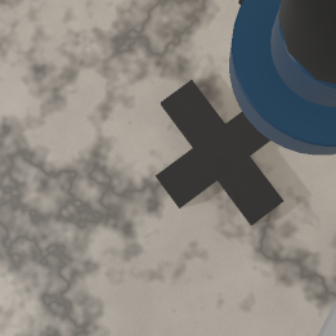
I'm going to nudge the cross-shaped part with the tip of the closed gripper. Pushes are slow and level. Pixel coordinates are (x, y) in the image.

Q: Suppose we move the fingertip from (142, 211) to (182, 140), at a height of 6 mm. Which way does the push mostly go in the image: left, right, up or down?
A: up

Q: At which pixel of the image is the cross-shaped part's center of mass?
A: (221, 152)

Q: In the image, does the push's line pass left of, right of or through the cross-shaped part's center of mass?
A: Left of it

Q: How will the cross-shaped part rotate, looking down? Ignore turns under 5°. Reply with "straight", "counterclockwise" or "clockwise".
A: clockwise
